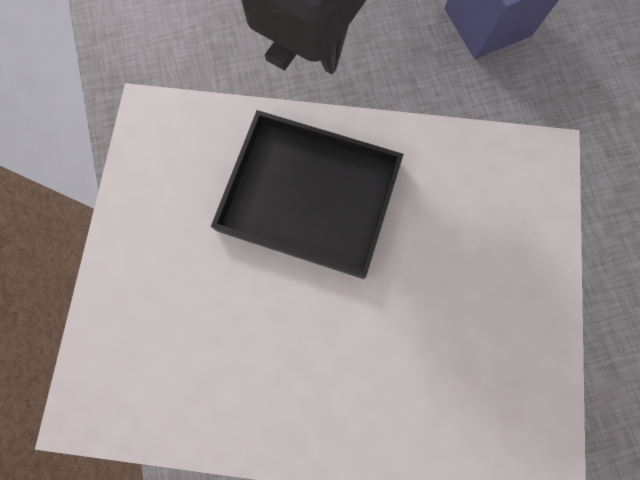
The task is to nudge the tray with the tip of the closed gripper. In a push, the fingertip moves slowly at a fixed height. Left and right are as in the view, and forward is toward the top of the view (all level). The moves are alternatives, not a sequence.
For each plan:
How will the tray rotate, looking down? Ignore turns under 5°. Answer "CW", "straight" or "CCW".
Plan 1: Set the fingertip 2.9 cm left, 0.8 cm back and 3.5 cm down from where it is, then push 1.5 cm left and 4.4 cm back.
CCW
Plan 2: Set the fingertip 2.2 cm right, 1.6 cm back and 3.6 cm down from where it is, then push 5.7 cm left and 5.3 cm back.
CCW
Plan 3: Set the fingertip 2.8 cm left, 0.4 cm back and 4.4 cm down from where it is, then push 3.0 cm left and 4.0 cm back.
CCW
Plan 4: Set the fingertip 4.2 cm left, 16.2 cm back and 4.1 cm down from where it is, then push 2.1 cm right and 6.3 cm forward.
straight
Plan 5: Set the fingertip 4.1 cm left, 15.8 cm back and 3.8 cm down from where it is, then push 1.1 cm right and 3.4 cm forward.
straight
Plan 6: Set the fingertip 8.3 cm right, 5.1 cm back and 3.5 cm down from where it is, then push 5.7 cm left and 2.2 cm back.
straight
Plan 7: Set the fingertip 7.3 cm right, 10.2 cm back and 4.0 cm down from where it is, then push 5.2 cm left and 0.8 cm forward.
straight
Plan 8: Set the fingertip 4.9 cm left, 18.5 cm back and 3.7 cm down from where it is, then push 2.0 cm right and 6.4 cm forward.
straight
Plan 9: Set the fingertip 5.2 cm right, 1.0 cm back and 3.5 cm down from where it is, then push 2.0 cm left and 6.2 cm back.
CW
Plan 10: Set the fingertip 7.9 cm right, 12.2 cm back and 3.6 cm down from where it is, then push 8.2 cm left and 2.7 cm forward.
straight
